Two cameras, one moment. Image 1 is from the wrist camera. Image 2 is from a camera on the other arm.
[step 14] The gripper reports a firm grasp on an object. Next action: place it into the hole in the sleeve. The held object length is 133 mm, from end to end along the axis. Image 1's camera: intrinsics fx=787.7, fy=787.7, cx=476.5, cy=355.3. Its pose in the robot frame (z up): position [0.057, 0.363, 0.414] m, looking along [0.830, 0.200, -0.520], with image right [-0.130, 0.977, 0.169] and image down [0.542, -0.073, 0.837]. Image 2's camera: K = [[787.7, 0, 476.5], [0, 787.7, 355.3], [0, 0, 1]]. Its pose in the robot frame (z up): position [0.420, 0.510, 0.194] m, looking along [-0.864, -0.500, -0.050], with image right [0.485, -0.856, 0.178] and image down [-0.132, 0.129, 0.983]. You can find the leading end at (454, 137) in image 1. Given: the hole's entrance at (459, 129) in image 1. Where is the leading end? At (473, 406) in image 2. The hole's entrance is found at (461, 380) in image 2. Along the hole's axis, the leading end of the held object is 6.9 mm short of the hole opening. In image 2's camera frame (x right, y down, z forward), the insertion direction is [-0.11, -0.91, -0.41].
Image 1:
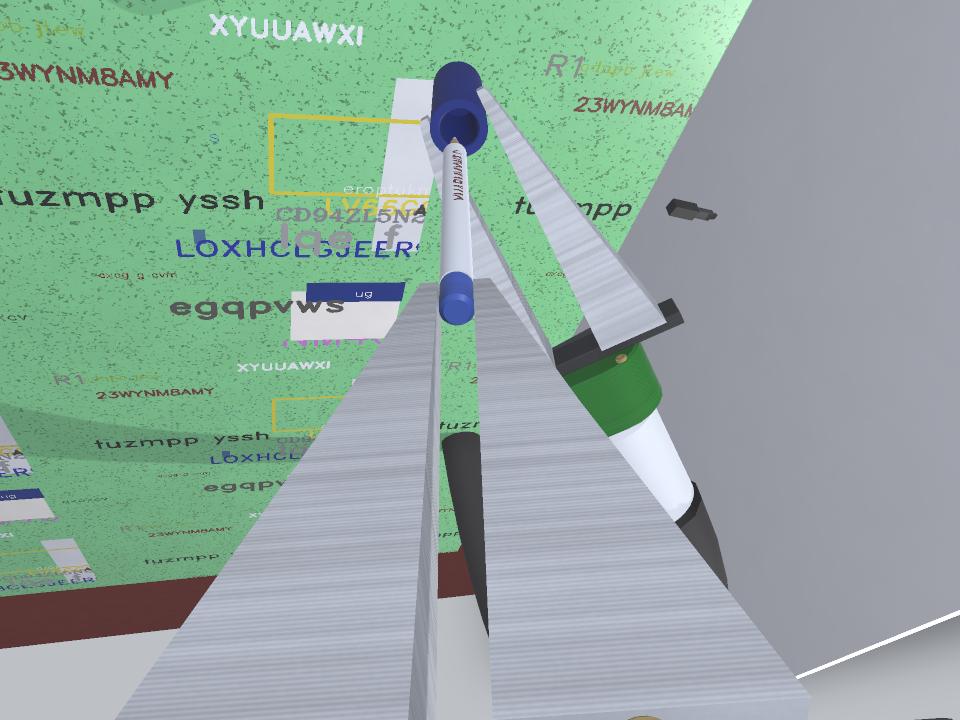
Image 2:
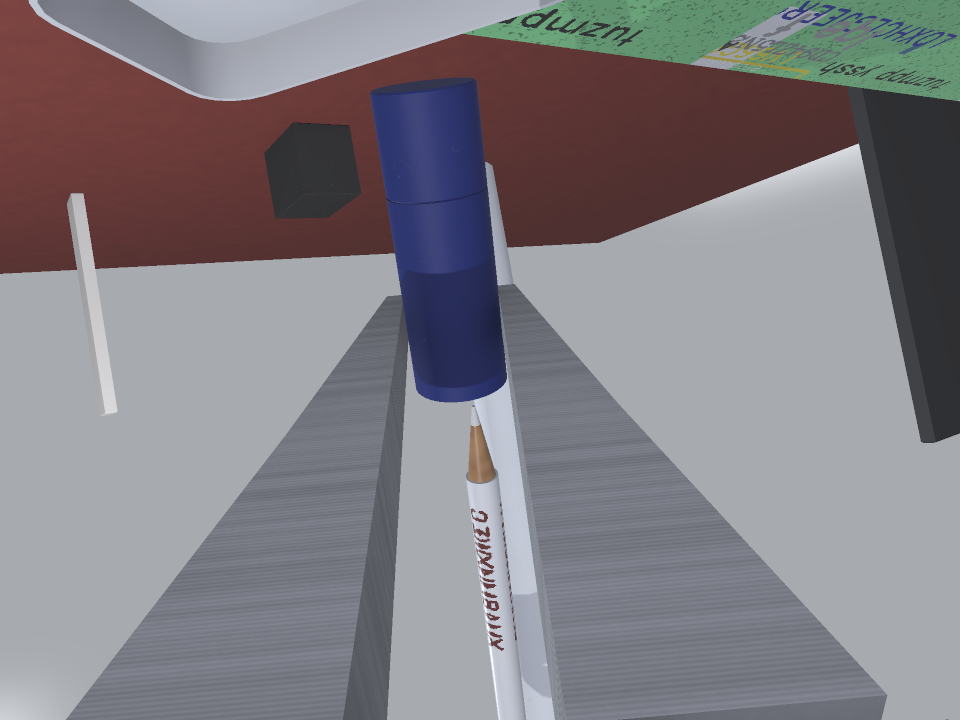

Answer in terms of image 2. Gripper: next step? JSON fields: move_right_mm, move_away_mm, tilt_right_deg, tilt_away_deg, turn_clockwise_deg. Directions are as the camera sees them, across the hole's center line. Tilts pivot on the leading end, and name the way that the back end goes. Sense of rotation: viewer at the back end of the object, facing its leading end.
{"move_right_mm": -2.1, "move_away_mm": 0.4, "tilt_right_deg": 0, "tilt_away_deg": 0, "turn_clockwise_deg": 0}
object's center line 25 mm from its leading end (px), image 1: (454, 159)
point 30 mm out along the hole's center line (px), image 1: (459, 154)
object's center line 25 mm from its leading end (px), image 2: (484, 493)
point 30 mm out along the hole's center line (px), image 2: (475, 486)
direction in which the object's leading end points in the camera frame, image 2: [-0.11, -0.91, -0.41]
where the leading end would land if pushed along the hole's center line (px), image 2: (470, 380)
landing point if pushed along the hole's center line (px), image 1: (454, 132)
